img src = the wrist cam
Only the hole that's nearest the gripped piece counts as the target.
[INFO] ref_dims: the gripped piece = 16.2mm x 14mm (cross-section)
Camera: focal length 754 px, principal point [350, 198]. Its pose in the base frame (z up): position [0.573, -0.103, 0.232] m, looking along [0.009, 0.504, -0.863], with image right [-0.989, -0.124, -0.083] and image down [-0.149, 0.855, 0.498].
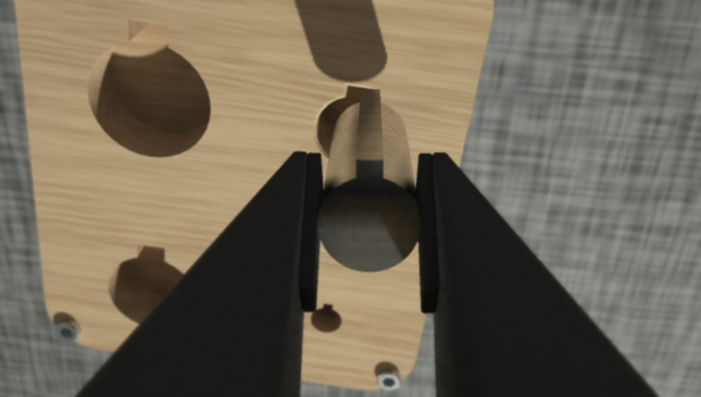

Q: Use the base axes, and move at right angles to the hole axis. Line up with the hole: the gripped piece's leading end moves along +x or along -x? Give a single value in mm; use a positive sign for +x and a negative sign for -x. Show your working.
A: Move right ≈ -3.6 mm, along [-1.00, 0.02, 0.00]
Move to the far side ≈ 3.8 mm, along [0.02, 1.00, 0.00]
x: -3.6 × -1.0 + 3.8 × 0.02 = 3.7 mm
Answer: 3.7
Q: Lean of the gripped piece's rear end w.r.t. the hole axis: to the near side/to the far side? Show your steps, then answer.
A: Leading end at [370, 137]
30 mm back along its center line: [369, 189]
If it were straight, that would be at [358, 219]
The difference has a component of 29.9 px to the near side
At about 5.58 px/mm, that's 29.9 / 5.58 = 5.4 mm
Its rear end leans asin(5.4 / 30) = 10° that way, so its leading end points to the far side
Answer: Near side
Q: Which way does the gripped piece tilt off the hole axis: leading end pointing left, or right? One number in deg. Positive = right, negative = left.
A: -2
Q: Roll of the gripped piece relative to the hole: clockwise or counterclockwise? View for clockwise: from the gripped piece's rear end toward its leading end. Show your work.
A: Across its leading end, its midline runs from [333, 136] to [406, 137]
Matched to the hole, that would run from [333, 132] to [405, 141]
So it's rolled about 8° counterclockwise
Answer: Counterclockwise
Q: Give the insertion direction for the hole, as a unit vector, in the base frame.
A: [0.00, 0.00, -1.00]
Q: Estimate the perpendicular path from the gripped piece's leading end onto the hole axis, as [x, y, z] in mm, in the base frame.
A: [3.7, 3.7, 0.0]
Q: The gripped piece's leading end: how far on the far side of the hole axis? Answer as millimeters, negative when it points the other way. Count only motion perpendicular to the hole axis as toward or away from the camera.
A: -3.8
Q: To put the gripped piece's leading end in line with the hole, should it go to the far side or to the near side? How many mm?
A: 3.8 mm to the far side
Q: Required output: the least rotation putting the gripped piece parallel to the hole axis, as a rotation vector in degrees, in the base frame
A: [-10, 2, 0]
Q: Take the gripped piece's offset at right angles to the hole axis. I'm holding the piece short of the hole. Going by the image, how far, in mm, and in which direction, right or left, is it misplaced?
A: 3.6 mm, right
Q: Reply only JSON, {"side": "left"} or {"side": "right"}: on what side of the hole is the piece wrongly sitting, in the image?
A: {"side": "right"}
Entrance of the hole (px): [352, 132]
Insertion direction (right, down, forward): [0.08, -0.50, 0.86]
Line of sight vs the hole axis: 25 degrees
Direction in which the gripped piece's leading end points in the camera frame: [0.03, -0.34, 0.94]
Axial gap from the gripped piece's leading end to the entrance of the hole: 8.8 mm
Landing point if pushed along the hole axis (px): [372, 118]
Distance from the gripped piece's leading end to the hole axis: 5.2 mm
